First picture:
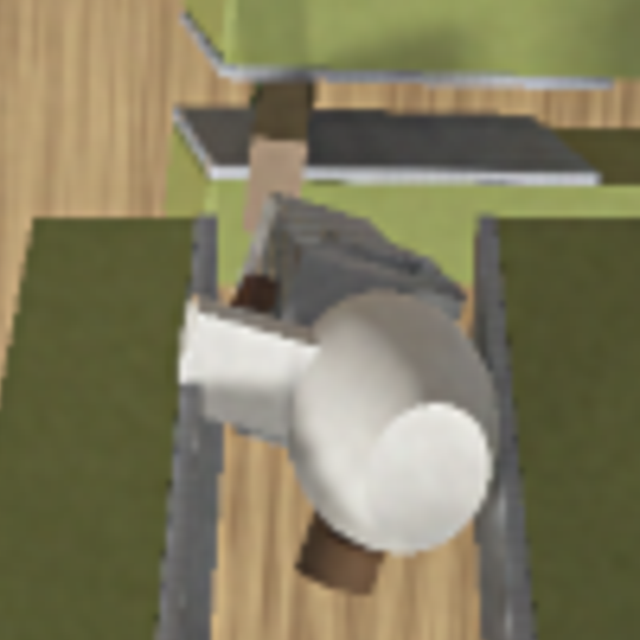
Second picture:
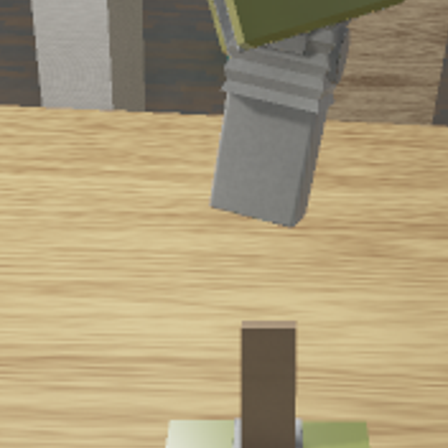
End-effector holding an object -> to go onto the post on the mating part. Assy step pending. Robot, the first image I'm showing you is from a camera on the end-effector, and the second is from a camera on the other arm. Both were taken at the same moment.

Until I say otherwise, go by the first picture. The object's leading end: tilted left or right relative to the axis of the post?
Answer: Left

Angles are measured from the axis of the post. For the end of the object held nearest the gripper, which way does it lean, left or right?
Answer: right

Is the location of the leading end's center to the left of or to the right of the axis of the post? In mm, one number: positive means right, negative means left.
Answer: 2.5

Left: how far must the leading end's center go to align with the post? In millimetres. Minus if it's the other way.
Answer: 2.5

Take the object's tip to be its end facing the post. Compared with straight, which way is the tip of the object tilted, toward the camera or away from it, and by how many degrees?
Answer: Away from the camera, 10°

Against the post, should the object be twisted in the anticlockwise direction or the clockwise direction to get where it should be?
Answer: anticlockwise

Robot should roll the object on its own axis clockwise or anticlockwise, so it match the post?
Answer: anticlockwise

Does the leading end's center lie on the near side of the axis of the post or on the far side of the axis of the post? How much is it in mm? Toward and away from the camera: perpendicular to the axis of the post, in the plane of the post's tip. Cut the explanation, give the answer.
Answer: Far side, 1.8 mm

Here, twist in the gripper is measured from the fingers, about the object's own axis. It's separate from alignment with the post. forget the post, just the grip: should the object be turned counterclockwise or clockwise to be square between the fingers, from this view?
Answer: counterclockwise

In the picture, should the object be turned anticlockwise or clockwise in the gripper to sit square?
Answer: anticlockwise
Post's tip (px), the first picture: (274, 187)
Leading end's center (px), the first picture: (297, 281)
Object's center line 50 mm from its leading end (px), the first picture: (406, 444)
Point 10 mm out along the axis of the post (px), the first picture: (270, 225)
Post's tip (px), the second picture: (269, 324)
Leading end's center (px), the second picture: (258, 211)
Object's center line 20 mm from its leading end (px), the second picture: (284, 72)
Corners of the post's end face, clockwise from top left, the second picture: (241, 320), (296, 321), (297, 328), (240, 328)
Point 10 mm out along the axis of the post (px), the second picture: (269, 261)
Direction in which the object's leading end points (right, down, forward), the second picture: [-0.19, 0.88, 0.43]
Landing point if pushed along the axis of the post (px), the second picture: (257, 328)
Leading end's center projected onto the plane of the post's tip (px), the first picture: (301, 209)
